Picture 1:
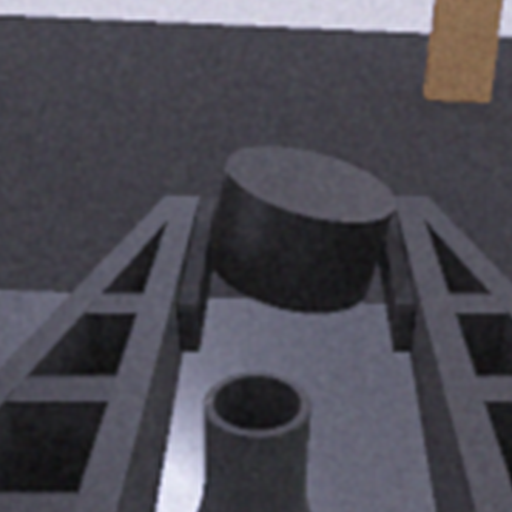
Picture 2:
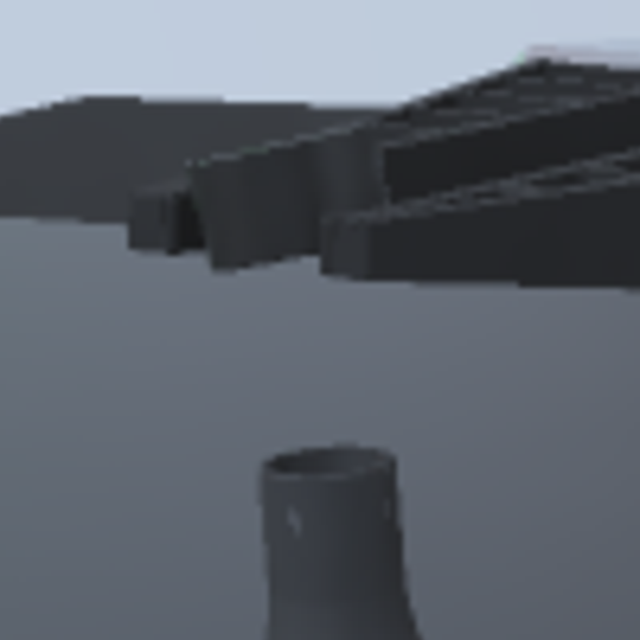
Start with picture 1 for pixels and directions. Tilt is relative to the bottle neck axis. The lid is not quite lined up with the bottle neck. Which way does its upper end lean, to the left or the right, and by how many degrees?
To the right, 11°

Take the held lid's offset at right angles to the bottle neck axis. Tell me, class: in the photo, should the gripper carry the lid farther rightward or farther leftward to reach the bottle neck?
It should carry it farther leftward.

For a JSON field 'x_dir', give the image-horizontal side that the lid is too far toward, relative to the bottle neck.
right

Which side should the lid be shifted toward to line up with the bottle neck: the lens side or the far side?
the far side

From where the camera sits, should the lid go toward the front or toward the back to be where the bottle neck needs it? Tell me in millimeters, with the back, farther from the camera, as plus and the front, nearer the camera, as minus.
+3.3 mm

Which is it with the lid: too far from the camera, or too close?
Too close to the camera, 3.3 mm.
